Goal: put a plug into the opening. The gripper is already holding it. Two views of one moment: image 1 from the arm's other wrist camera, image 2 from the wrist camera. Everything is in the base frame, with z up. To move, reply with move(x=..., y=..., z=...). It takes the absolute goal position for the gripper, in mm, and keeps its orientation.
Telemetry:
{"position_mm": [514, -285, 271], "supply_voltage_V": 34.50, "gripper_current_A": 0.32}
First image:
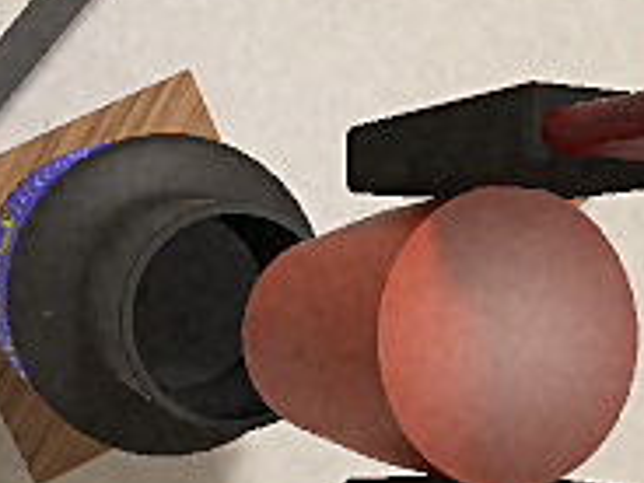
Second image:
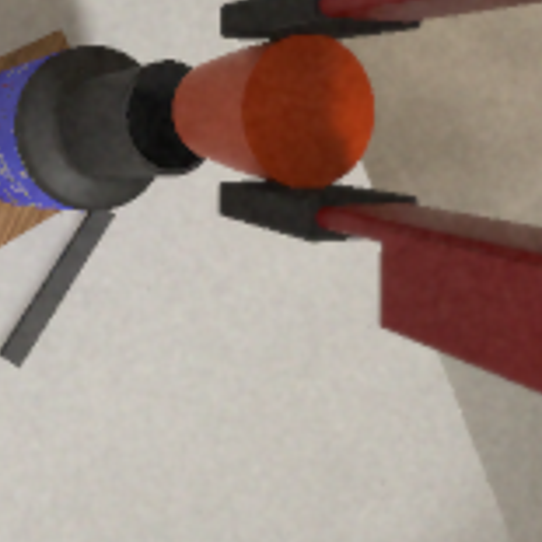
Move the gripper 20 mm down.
move(x=514, y=-285, z=251)
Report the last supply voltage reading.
34.50 V
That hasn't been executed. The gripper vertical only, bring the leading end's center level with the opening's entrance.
move(x=514, y=-285, z=241)
